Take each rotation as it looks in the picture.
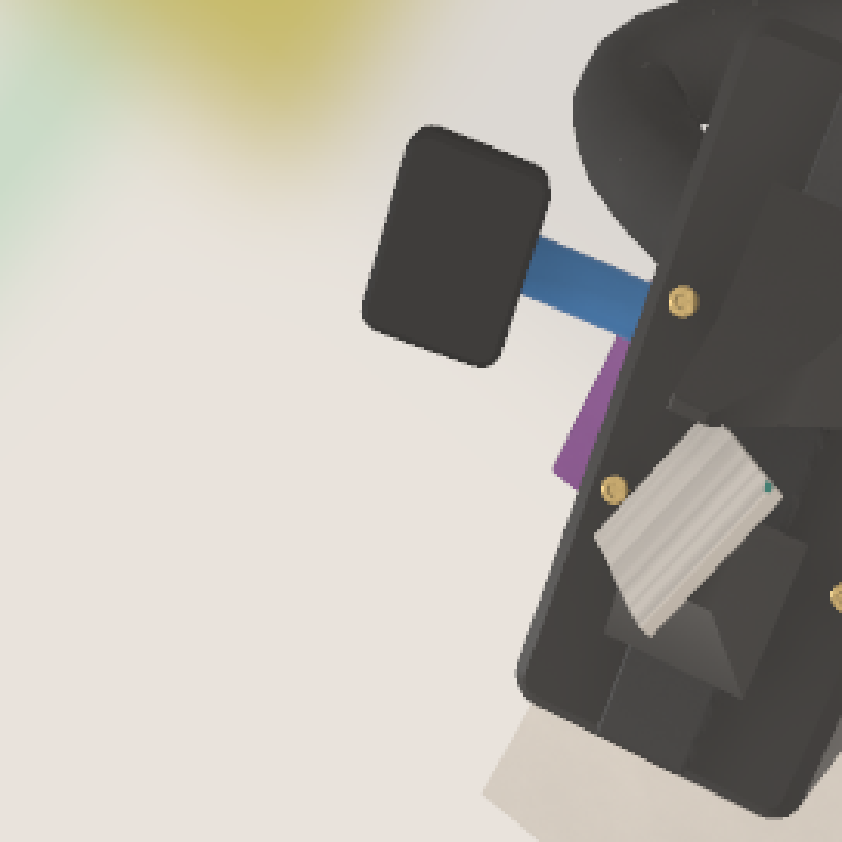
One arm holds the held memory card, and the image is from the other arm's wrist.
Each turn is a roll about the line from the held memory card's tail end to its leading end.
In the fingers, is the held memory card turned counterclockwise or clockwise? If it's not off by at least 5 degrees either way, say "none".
clockwise
